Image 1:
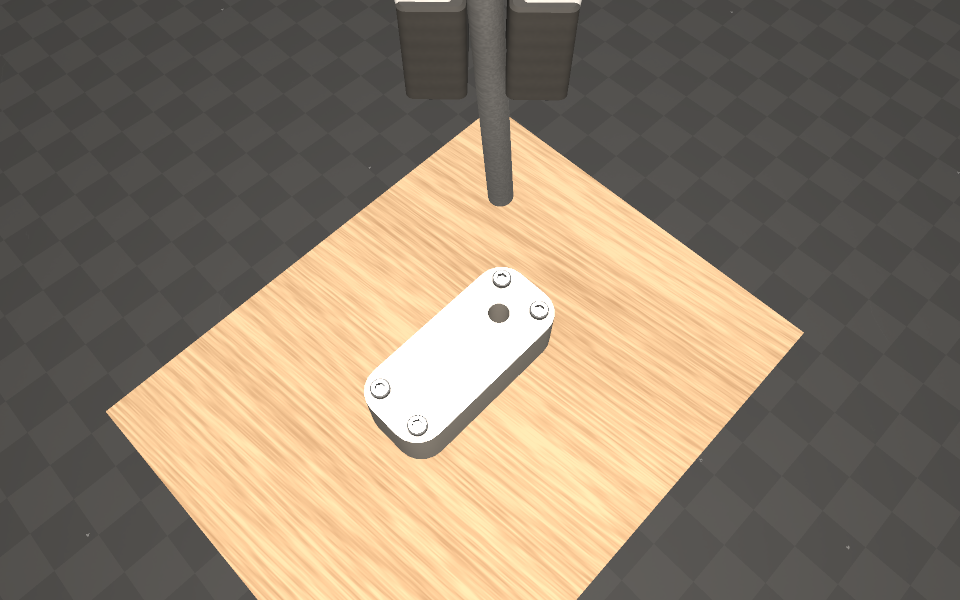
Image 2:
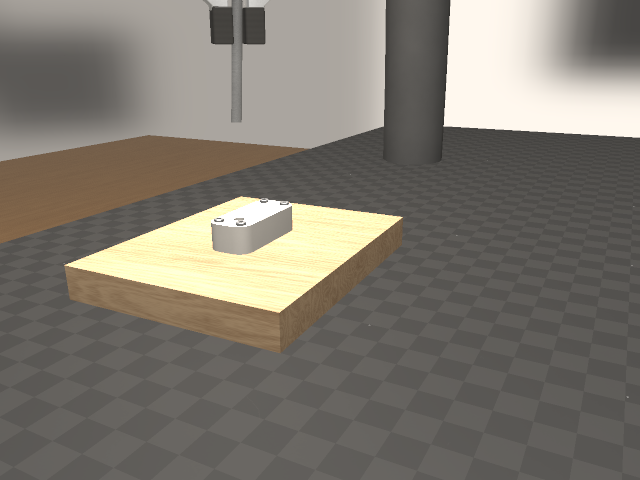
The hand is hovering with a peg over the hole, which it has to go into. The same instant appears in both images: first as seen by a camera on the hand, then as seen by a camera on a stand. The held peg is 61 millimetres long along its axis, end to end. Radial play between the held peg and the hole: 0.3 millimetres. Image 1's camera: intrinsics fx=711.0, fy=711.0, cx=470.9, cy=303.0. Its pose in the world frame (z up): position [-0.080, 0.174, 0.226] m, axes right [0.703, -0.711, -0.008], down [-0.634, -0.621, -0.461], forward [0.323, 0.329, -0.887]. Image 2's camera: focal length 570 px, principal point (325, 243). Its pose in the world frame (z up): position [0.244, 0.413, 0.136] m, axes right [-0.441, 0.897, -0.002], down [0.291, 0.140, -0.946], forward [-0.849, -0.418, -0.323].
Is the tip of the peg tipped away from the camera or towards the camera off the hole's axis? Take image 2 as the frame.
Towards

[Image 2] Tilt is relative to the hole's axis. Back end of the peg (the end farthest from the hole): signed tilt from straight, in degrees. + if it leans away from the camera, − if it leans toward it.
5°

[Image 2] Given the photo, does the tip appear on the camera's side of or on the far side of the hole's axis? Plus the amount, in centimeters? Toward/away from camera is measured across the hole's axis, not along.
Camera's side, 0.1 cm

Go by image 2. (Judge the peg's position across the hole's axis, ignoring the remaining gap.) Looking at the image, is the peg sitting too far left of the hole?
No

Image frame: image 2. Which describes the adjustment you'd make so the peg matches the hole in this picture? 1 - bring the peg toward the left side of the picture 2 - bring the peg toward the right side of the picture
1

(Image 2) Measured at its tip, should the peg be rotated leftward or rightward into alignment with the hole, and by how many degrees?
Rightward, 3°

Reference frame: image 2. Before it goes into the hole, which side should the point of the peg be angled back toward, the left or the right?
It should be angled back toward the right.
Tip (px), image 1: (500, 195)
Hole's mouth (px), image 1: (498, 313)
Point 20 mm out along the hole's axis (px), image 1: (500, 278)
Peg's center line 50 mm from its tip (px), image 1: (486, 22)
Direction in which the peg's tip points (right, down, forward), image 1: [0.08, 0.39, 0.92]
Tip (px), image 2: (236, 122)
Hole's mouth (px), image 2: (239, 219)
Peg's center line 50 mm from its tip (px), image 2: (237, 22)
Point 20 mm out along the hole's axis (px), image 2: (237, 184)
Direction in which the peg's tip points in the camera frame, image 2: [-0.04, 0.97, 0.23]
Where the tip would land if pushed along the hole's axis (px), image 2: (241, 219)
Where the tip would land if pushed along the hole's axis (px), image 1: (495, 308)

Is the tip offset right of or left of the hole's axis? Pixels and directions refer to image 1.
Left

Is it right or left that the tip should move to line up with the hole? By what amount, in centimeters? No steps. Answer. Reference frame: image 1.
Right, 0.1 cm

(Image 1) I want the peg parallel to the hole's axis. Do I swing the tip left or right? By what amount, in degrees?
Left, 4 deg

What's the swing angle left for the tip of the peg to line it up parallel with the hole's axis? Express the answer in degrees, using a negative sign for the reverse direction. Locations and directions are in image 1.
+4
